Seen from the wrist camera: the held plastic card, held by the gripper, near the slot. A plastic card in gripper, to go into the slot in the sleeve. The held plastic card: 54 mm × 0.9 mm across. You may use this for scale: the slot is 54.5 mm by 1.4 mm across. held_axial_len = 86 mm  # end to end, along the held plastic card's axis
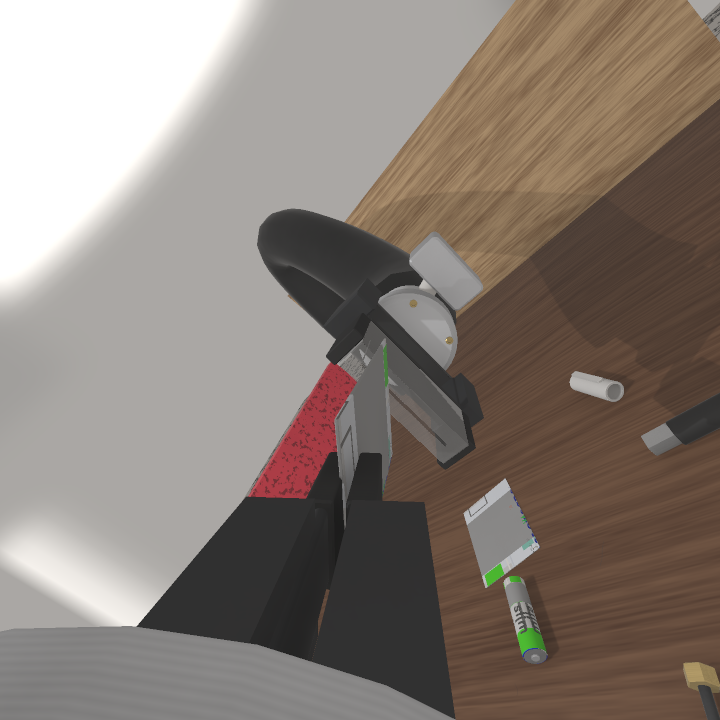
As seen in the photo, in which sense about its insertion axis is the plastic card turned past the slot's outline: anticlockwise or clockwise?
clockwise

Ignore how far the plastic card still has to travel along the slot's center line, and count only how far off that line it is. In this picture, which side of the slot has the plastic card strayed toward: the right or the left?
It has strayed toward the left.

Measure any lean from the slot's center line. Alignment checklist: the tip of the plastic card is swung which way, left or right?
right

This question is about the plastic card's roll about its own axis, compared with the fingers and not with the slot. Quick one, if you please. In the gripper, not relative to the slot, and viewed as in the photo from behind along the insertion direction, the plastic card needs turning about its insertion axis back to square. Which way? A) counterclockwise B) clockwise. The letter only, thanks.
B

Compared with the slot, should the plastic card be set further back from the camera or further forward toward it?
Further back

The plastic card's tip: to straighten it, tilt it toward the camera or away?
Toward, by 4.9°.
